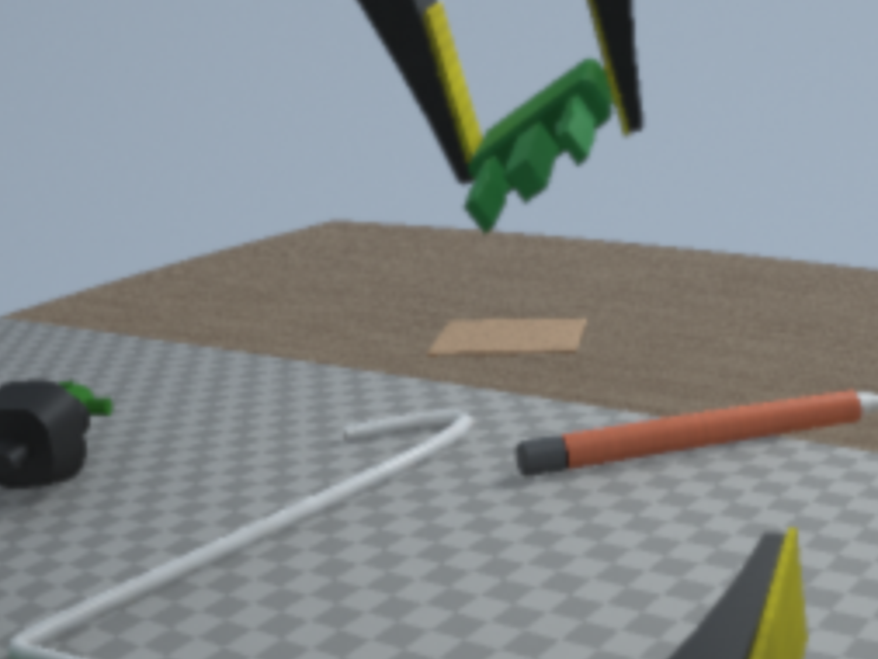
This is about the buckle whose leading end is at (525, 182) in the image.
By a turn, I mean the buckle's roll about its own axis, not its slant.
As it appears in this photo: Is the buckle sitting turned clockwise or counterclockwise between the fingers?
counterclockwise

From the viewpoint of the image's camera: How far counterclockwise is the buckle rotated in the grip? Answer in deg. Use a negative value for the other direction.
20

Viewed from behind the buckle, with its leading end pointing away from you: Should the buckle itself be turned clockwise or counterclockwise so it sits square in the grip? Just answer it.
counterclockwise

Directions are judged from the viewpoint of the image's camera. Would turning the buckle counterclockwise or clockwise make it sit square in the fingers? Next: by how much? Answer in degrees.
20° clockwise
